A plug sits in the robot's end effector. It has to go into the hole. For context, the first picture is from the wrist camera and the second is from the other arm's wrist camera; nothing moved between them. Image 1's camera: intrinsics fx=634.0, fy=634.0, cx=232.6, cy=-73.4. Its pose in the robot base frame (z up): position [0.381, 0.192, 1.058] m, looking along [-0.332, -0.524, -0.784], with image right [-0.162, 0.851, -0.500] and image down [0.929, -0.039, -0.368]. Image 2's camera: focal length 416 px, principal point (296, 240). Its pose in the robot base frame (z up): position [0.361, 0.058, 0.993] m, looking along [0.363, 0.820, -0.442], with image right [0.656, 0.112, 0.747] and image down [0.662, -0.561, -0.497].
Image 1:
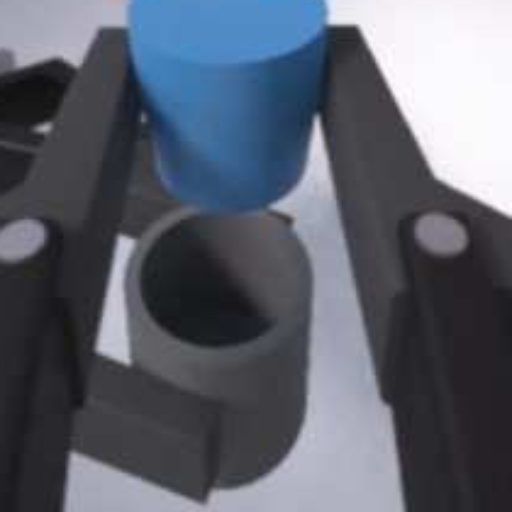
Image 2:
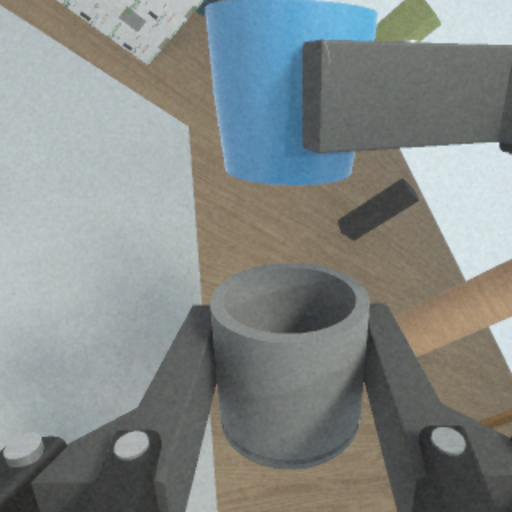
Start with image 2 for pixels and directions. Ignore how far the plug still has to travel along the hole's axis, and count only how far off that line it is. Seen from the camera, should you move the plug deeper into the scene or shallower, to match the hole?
Shallower
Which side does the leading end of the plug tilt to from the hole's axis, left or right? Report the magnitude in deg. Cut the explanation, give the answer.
2° left
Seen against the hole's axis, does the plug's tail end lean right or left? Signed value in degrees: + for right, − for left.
+2
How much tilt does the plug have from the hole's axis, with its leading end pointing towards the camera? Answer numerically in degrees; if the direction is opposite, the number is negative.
0
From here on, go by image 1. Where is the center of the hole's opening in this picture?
(218, 271)
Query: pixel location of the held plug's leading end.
(232, 153)
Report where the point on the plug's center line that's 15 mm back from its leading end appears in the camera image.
(229, 79)
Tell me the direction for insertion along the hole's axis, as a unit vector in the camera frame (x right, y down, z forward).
[0.01, 0.93, 0.36]
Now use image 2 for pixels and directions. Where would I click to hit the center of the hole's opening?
(290, 295)
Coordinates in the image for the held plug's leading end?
(288, 169)
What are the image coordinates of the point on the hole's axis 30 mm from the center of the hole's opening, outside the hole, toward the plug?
(289, 160)
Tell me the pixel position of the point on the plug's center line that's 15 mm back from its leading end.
(290, 91)
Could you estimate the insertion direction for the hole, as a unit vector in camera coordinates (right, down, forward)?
[0.00, 0.93, 0.37]
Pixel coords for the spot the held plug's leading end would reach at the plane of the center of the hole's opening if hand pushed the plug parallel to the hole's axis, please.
(289, 289)
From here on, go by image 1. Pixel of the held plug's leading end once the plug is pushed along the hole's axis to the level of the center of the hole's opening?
(233, 275)
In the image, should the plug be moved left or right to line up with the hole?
Left
